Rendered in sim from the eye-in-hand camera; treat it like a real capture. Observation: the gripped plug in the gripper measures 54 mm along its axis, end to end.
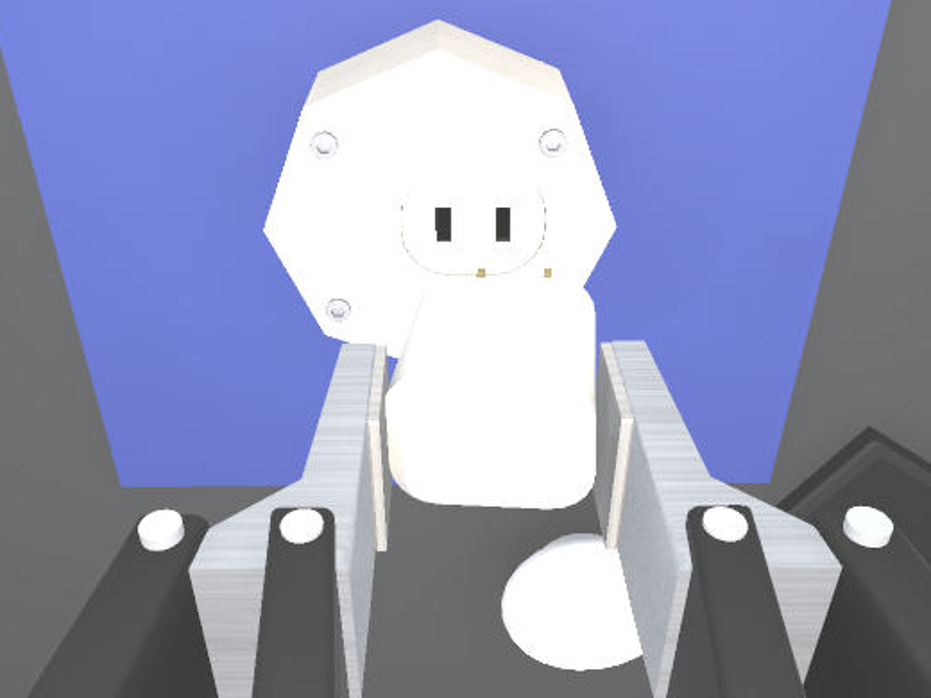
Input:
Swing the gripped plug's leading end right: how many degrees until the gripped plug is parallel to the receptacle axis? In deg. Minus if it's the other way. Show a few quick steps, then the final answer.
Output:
Leading end at [515, 281]
50 mm back along its center line: [489, 441]
If it were straight, that would be at [539, 450]
The difference has a component of 49.2 px left
At about 6.9 px/mm, that's 49.2 / 6.9 = 7.1 mm
Its back end leans asin(7.1 / 50) = 8° that way, so its leading end points right
So: -8

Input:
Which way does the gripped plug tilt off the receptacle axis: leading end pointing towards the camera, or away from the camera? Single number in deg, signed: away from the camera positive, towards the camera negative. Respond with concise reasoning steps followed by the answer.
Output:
Leading end at [515, 281]
50 mm back along its center line: [489, 441]
If it were straight, that would be at [539, 450]
The difference has a component of 11.6 px towards the camera
At about 5.31 px/mm, that's 11.6 / 5.31 = 2.2 mm
Its back end leans asin(2.2 / 50) = 3° that way, so its leading end points away from the camera
So: 3

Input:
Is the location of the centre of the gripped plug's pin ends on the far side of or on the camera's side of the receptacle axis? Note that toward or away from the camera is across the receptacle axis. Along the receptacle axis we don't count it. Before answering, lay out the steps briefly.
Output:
Leading end at [515, 281], receptacle at [473, 224]
Gap along the axis ≈ 20.0 mm
Pushed straight in, it lands at [508, 236]
Its miss has a component of 15.4 px away from the camera
Scale that way ≈ 4.22 px/mm
Offset = 15.4 / 4.22 = 3.6 mm
So: Far side

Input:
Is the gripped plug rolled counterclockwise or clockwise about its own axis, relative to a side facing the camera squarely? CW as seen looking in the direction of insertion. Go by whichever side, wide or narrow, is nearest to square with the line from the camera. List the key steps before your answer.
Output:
Across its leading end, its midline runs from [478, 281] to [552, 281]
Square to the camera, that would run from [479, 276] to [551, 287]
So it's rolled about 10° counterclockwise
So: Counterclockwise
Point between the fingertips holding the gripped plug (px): [491, 406]
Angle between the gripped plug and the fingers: 9 degrees
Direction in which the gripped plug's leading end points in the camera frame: [0.15, -0.50, 0.85]
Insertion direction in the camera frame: [0.01, -0.53, 0.85]
